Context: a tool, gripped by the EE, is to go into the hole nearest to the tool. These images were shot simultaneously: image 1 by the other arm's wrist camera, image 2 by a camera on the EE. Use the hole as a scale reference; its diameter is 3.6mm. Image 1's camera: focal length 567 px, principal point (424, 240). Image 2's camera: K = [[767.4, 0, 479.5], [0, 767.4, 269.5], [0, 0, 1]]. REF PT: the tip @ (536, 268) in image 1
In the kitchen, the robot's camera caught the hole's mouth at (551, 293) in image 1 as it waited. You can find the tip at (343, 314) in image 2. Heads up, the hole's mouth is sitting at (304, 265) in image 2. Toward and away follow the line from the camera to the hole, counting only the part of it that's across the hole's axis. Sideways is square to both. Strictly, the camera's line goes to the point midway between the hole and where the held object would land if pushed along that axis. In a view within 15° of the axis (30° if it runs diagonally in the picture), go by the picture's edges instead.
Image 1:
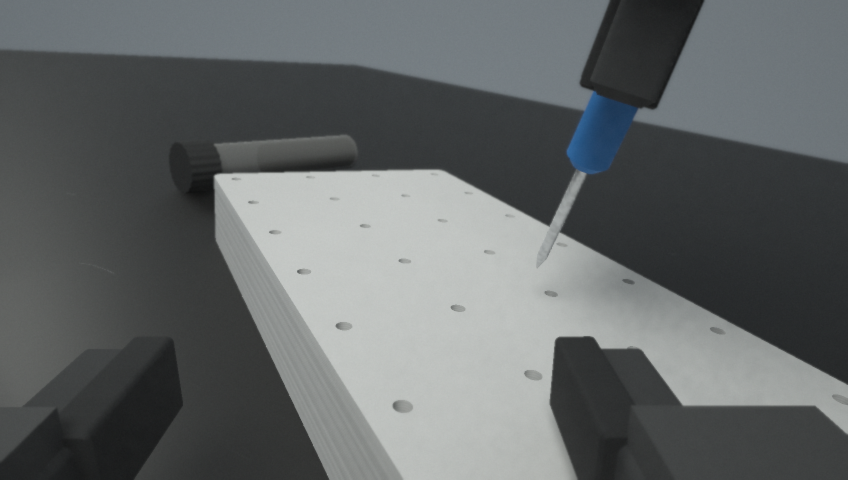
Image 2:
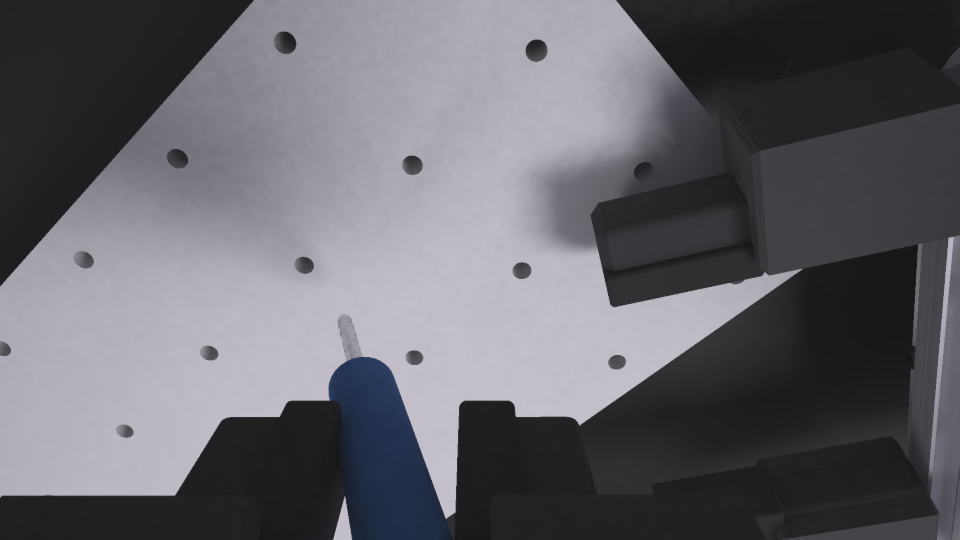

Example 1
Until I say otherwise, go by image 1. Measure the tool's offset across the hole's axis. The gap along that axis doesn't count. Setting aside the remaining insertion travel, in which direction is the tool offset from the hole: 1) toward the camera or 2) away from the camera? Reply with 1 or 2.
1
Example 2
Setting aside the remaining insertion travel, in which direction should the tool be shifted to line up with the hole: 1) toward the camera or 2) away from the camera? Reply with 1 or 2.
2
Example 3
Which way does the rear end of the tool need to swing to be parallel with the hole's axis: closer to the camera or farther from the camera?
farther
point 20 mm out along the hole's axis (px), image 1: (566, 221)
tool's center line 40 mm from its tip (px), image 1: (605, 122)
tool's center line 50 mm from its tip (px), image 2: (379, 454)
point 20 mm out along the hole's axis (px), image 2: (280, 322)
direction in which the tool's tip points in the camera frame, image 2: [-0.25, -0.28, 0.93]
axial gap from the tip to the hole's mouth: 10 mm
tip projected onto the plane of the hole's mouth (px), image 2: (350, 288)
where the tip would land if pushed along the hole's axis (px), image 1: (529, 302)
